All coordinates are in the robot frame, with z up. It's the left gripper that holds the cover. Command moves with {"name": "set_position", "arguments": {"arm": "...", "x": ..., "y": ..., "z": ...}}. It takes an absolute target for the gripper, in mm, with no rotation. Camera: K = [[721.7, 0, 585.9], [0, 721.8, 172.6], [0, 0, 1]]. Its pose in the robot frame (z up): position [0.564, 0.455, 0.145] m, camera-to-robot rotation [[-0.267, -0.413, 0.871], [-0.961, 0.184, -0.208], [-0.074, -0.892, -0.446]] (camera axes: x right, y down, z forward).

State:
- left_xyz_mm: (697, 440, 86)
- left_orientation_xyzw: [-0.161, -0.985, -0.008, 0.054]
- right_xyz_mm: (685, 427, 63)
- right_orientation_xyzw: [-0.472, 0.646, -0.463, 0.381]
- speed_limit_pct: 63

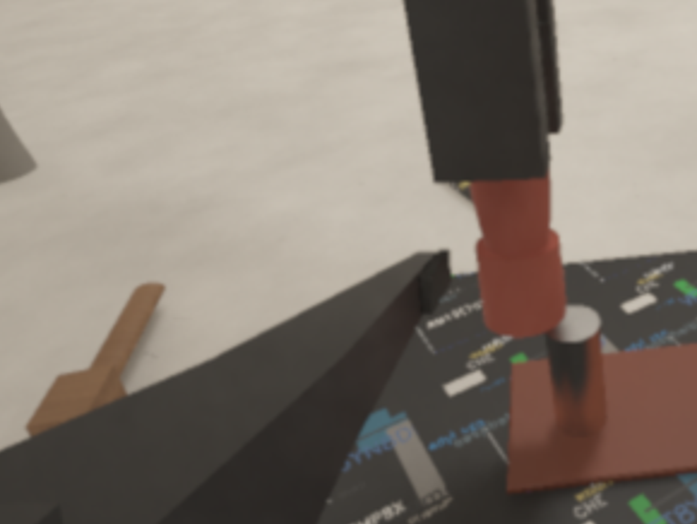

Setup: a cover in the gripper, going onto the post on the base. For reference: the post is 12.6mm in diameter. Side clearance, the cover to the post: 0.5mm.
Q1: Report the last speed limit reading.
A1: 63%
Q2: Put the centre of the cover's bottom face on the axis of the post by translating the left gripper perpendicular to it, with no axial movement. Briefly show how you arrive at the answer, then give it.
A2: Now at (697, 440, 86)
Move by (-2, -10, 0)
x: 697 - 2 = 695
y: 440 - 10 = 430
z: 86 + 0 = 86
So: {"name": "set_position", "arguments": {"arm": "left", "x": 695, "y": 430, "z": 86}}
